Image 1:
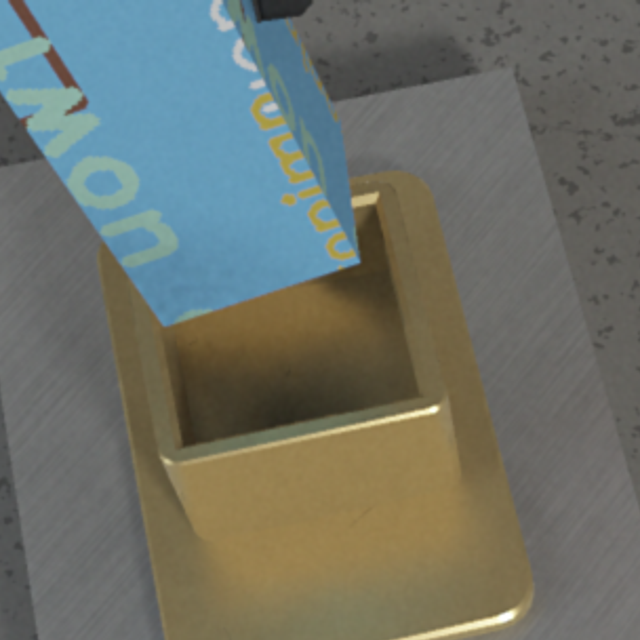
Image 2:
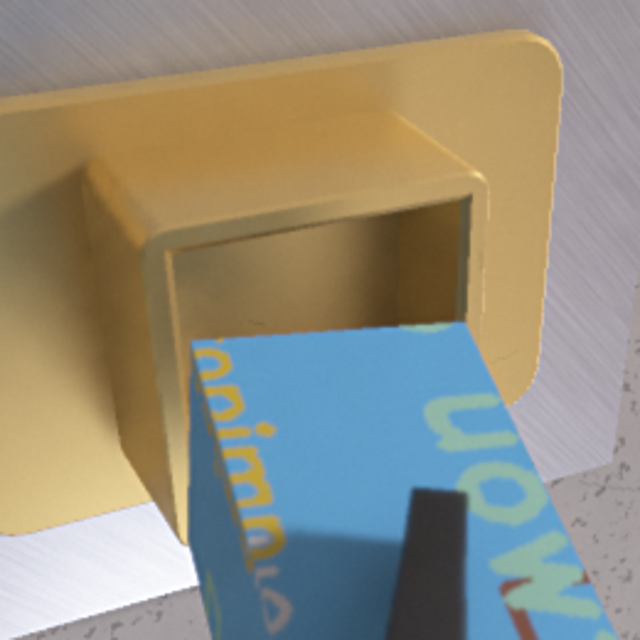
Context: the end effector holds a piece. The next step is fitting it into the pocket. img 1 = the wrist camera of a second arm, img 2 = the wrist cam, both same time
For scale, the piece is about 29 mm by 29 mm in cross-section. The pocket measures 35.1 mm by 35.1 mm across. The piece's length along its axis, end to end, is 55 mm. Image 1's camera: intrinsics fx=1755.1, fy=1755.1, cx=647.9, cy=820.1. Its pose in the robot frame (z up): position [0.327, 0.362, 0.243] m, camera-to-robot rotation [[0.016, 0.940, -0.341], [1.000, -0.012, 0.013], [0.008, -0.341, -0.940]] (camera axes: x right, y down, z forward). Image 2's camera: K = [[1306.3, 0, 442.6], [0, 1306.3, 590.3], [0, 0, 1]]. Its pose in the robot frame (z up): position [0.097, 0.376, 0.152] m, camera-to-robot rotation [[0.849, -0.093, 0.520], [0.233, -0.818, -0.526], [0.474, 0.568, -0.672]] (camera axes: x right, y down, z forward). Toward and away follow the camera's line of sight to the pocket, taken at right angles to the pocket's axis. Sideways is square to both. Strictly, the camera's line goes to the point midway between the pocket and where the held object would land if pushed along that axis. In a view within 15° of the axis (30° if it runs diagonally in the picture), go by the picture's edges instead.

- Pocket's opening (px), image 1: (280, 317)
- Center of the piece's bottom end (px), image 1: (254, 222)
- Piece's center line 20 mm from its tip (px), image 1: (189, 111)
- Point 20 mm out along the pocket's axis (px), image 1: (252, 227)
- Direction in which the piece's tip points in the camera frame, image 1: [0.24, 0.44, 0.87]
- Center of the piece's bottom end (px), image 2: (319, 433)
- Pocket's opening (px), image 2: (330, 368)
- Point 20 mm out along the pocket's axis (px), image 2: (406, 451)
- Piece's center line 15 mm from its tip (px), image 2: (354, 532)
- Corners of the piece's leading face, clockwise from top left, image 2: (190, 339), (464, 321), (423, 509), (186, 536)
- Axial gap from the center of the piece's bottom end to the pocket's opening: 12.5 mm
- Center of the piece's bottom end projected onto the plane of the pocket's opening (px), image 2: (275, 381)
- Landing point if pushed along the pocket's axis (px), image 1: (271, 278)

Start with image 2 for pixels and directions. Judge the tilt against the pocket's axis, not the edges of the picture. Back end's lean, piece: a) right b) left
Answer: b

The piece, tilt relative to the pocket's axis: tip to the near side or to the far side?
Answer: Near side

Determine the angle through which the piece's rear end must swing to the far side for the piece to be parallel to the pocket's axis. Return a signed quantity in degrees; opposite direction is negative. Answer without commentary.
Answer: -4.6

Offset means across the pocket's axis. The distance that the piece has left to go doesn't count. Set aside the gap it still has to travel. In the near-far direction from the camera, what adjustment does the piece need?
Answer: Move it farther from the camera.

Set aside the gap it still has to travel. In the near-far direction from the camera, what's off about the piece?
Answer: It's too near the camera.

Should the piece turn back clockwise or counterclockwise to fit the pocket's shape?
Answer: counterclockwise

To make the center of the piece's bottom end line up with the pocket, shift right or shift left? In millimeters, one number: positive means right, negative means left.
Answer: 5.9

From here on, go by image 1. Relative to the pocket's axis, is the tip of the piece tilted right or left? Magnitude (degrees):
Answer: 11.3° right

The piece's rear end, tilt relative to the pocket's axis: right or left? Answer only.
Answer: Left
